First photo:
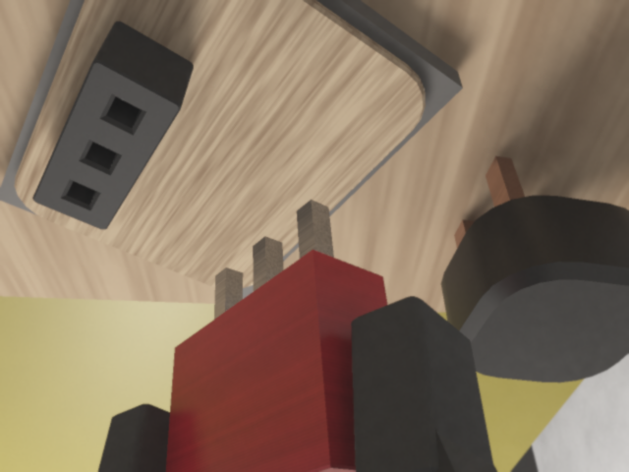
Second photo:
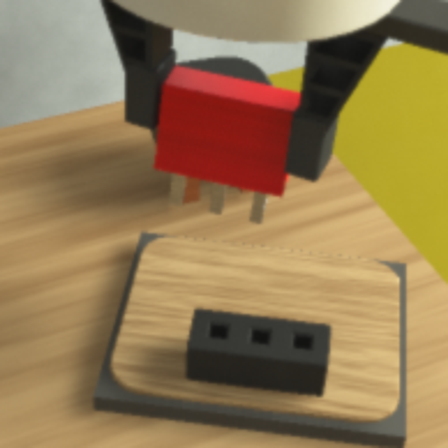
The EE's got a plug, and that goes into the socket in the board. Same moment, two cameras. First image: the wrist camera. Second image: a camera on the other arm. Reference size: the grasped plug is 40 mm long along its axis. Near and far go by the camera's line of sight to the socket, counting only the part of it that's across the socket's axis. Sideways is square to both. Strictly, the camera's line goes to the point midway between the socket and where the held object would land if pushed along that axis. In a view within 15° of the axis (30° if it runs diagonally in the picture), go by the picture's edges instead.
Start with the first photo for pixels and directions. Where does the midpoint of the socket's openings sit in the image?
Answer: (100, 158)
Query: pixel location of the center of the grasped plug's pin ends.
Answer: (267, 244)
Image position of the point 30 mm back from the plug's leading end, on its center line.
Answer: (272, 425)
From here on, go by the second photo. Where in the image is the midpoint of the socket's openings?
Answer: (260, 335)
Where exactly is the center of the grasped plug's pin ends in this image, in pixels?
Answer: (216, 210)
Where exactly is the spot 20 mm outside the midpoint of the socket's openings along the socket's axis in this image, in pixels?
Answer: (264, 285)
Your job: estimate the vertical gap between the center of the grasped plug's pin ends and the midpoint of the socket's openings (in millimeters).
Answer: 19.5 mm
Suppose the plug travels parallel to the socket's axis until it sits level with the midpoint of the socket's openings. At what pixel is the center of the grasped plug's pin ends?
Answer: (213, 259)
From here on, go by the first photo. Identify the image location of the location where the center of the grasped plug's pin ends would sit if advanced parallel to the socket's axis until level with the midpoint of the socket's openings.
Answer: (275, 169)
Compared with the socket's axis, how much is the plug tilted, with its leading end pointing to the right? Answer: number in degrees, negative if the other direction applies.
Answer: -8
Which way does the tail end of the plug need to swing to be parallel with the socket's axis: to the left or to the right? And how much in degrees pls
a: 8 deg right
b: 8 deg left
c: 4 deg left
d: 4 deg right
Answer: b
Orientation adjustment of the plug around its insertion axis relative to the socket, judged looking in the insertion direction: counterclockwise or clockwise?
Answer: counterclockwise
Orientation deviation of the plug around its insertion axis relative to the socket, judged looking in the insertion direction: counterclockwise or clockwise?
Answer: clockwise
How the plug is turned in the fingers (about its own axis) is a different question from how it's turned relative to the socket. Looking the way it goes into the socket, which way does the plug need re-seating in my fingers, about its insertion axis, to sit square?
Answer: Clockwise
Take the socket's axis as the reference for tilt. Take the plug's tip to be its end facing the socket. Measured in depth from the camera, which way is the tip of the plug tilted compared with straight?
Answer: Toward the camera
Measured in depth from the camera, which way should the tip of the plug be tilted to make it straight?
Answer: Away from the camera
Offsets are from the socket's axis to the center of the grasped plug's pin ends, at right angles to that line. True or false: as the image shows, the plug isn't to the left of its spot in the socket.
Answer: True
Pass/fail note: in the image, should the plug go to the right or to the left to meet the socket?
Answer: To the left
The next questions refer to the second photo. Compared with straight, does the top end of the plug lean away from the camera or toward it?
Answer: away
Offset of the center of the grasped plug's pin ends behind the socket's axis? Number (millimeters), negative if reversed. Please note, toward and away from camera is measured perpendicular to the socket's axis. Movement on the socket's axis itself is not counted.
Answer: 29.7
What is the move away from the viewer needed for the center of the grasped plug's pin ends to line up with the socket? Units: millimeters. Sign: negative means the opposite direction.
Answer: -29.7
